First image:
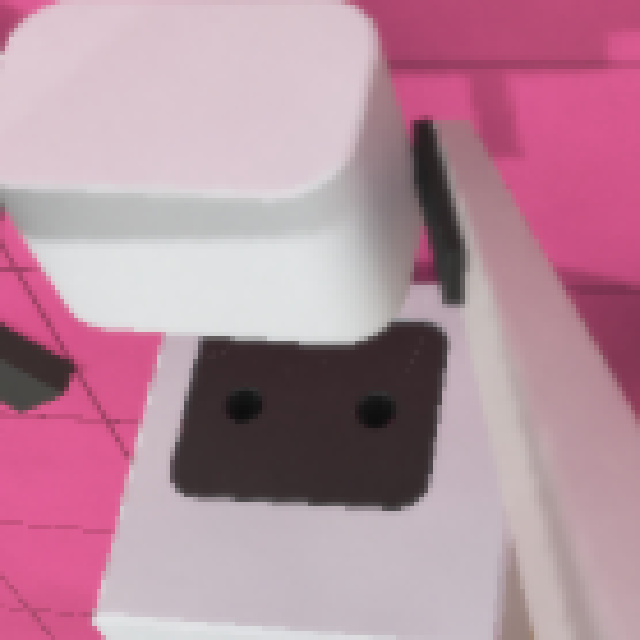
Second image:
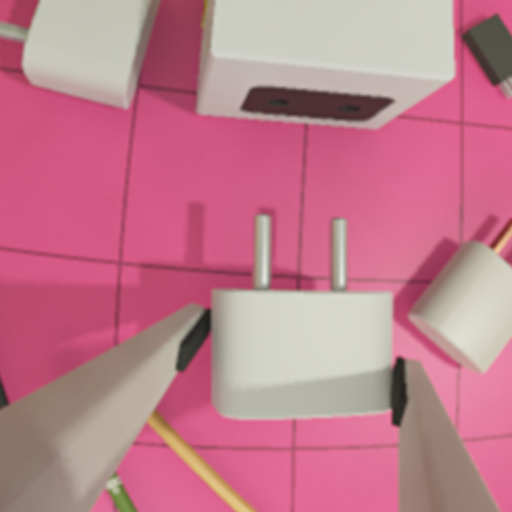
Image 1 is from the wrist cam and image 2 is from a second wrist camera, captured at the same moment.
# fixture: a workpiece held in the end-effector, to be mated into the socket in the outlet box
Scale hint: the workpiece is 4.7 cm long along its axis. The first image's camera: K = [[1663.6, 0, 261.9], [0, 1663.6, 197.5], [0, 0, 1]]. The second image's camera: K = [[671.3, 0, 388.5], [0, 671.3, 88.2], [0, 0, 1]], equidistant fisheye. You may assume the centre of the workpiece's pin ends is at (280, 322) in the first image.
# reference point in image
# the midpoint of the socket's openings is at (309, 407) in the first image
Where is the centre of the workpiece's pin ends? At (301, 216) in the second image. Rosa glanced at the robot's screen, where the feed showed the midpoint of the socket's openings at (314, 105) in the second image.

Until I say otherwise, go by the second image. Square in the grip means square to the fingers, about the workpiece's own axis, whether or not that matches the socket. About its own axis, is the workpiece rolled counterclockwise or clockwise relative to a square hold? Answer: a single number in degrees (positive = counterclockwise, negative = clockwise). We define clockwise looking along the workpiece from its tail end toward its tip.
-17
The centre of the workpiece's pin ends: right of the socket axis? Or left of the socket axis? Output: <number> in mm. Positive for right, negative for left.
-3
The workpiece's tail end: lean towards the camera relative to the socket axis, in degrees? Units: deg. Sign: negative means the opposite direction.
1
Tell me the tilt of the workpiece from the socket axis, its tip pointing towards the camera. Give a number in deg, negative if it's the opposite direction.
-1
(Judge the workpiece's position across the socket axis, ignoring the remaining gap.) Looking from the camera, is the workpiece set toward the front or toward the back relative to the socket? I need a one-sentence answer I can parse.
It is set toward the front.
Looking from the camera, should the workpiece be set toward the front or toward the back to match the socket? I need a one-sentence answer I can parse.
It should be set toward the back.
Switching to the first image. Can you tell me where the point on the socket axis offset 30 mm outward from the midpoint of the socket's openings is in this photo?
(257, 289)
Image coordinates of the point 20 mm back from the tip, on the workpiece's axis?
(237, 233)
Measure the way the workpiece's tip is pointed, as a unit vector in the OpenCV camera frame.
[0.25, 0.56, 0.79]
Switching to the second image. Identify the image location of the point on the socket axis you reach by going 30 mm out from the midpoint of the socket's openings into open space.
(311, 222)
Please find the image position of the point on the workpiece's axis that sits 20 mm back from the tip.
(300, 299)
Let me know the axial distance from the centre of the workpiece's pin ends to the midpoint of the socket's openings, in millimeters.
29
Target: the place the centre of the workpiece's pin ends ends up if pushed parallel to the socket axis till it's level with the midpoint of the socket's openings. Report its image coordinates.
(304, 100)
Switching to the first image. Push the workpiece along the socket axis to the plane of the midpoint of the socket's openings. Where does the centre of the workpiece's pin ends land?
(329, 434)
